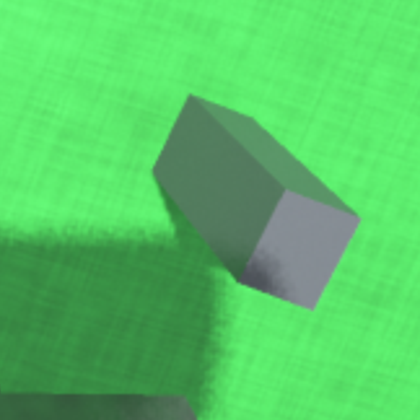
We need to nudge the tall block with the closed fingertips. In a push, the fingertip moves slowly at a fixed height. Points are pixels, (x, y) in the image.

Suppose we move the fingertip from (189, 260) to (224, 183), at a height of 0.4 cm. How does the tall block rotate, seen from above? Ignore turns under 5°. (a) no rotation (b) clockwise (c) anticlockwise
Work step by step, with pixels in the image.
In the image, it goes mostly up.
The center of mass is at (245, 192). Projected to the push's height, it's at (206, 150).
The push's line passes right of the center of mass.
Pushing up, right of the center of mass, turns it counterclockwise.
Answer: c
